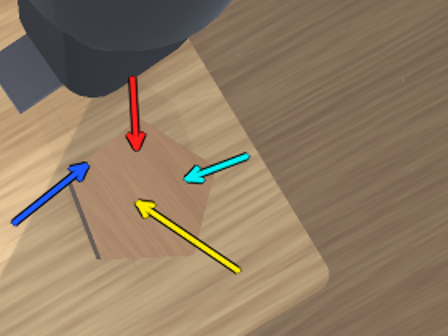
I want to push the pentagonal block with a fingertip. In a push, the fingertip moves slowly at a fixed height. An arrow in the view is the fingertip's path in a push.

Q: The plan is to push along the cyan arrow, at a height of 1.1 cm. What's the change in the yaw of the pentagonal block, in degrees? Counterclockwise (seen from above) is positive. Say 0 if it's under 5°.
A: 0
